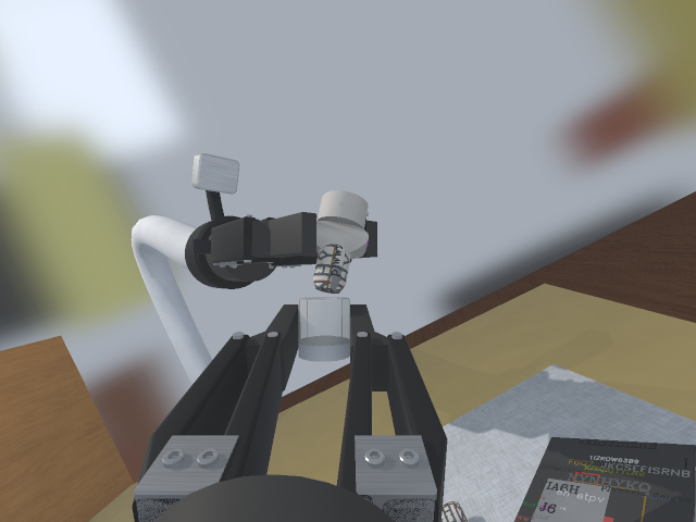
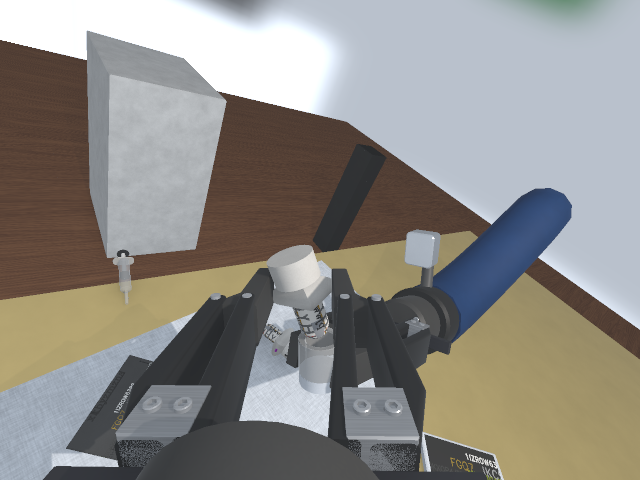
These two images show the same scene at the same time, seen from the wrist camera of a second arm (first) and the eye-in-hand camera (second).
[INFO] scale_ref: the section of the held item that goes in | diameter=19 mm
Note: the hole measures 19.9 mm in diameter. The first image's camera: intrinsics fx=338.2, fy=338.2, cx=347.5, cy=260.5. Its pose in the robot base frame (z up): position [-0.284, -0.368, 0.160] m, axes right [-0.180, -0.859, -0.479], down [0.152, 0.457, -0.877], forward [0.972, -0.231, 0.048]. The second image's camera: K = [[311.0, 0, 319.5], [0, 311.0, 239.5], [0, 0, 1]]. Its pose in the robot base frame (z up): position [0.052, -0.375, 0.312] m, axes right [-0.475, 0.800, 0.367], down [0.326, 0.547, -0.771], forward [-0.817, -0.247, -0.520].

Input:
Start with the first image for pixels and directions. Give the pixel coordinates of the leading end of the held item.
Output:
(327, 290)
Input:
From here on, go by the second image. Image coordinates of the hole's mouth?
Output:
(320, 337)
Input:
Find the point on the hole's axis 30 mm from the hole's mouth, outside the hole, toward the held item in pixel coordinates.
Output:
(320, 295)
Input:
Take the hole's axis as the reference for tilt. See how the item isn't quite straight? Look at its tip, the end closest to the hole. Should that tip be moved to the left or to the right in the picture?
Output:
Left
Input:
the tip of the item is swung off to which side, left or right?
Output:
right
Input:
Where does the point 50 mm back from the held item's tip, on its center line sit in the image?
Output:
(292, 264)
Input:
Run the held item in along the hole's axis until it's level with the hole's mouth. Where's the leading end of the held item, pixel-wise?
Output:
(317, 337)
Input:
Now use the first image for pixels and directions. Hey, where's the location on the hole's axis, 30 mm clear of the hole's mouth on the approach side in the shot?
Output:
(324, 245)
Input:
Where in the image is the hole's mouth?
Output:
(324, 298)
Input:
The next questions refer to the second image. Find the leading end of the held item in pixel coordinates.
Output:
(317, 331)
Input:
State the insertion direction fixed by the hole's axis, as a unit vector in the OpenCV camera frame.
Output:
[0.00, 0.97, 0.25]
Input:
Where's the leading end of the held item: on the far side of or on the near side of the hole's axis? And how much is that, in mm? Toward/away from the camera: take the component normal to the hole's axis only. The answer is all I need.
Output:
near side, 0.1 mm
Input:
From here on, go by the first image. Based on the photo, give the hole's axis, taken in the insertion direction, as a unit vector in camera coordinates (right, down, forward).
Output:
[0.00, 1.00, -0.04]
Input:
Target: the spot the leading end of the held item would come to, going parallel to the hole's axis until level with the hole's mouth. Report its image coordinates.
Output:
(327, 298)
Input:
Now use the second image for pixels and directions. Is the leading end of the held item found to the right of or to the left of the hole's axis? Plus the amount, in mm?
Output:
left, 2.1 mm
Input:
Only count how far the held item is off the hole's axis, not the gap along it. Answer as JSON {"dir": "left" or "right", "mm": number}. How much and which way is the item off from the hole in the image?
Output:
{"dir": "left", "mm": 2.1}
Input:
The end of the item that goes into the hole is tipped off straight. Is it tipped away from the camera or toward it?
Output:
away
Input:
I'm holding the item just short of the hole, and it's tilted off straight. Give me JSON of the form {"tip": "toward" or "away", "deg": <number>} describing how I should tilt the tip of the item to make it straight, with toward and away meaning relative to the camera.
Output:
{"tip": "toward", "deg": 5}
